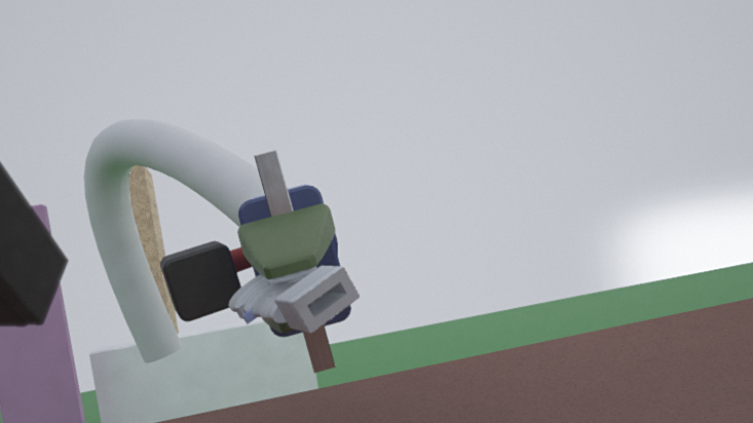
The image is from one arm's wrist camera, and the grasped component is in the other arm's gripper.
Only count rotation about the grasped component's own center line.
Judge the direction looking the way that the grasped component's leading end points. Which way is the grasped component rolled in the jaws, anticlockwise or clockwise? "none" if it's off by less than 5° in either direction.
Clockwise
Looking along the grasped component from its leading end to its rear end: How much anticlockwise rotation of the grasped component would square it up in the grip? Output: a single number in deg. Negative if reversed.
-16
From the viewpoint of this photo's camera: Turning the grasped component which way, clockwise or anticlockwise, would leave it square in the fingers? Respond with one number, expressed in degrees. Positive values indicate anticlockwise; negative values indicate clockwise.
-16
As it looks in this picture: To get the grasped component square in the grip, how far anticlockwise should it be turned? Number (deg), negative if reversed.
-16
